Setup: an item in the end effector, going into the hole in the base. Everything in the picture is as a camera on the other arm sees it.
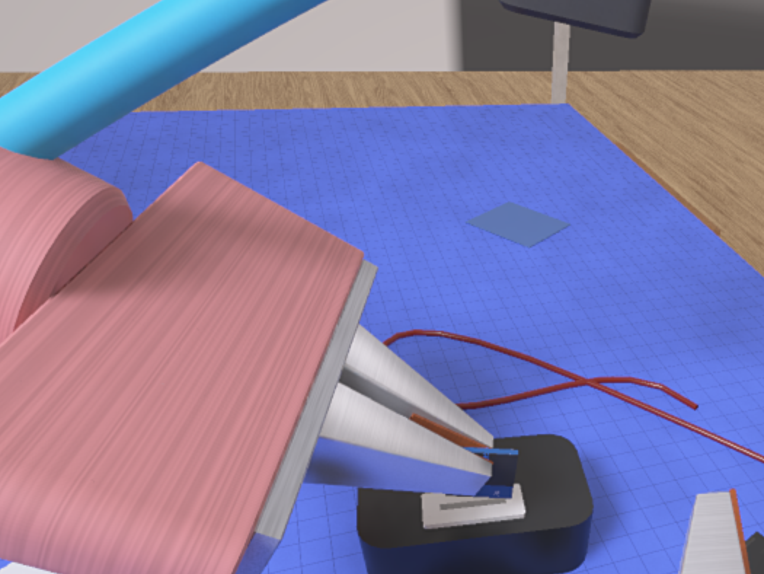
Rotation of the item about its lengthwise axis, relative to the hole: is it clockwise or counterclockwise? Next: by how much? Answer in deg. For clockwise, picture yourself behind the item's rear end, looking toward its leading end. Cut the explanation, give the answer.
9 degrees clockwise

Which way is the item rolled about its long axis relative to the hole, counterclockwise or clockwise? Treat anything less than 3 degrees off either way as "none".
Clockwise

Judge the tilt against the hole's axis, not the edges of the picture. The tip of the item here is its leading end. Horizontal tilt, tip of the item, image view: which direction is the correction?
Right

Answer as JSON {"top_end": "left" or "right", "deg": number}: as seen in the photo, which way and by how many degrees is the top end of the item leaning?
{"top_end": "right", "deg": 2}

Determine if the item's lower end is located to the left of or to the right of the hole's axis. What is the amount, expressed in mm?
2 mm right

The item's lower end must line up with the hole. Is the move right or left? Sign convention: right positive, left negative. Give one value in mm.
-2

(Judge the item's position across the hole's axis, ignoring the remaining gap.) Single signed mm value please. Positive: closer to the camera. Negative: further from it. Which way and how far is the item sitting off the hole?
3

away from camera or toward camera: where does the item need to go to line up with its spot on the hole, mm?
away from camera, 3 mm

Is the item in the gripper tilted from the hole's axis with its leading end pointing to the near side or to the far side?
Far side

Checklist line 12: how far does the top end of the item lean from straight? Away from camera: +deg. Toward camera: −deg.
-16°

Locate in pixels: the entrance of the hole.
[473, 503]

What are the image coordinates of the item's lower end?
[479, 495]

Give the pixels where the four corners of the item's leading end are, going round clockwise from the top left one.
[446, 491], [511, 494], [511, 499], [445, 496]

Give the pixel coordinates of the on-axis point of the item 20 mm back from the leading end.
[480, 468]

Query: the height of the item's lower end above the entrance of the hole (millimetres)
8
